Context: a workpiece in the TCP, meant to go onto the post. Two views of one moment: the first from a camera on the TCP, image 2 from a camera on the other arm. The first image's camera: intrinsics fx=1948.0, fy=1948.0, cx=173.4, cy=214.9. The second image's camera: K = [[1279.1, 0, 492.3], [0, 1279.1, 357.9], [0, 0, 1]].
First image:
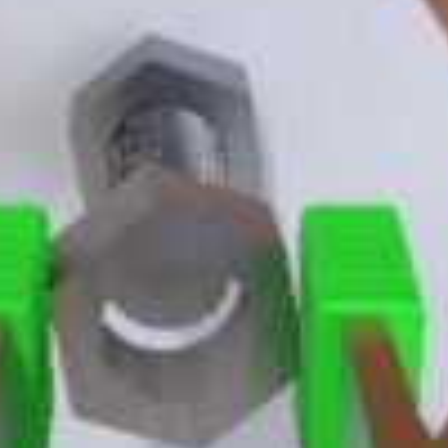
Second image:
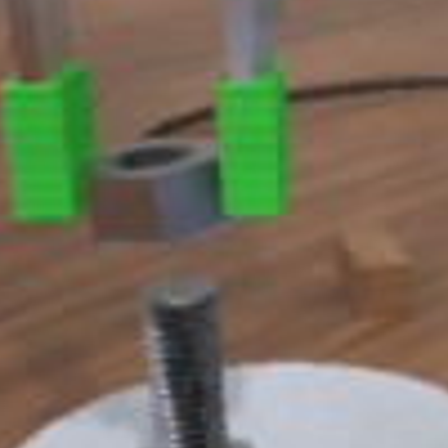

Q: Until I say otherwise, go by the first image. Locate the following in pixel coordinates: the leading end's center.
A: [166, 282]
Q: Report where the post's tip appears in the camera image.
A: [165, 274]
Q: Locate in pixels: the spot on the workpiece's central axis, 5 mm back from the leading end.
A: [173, 311]
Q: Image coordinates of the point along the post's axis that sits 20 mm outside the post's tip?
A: [164, 395]
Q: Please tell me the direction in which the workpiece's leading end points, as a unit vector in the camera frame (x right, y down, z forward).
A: [-0.10, -0.37, 0.92]
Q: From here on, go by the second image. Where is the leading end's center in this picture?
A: [165, 224]
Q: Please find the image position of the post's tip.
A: [177, 288]
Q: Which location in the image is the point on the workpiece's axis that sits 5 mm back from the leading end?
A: [157, 184]
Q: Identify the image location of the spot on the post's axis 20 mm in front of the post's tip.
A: [162, 134]
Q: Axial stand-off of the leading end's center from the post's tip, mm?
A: 9.7 mm
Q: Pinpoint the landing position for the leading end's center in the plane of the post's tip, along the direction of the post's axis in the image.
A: [172, 298]
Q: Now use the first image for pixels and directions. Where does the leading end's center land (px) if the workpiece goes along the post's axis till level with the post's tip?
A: [167, 229]
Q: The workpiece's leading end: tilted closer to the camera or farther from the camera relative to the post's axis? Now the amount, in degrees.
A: 0°
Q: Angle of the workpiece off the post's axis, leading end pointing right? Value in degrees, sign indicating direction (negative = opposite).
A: -5
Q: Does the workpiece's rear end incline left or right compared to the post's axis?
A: Right
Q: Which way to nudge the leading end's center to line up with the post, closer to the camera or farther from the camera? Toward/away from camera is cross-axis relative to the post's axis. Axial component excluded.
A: Farther
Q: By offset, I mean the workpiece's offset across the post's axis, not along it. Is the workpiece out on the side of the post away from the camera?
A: No
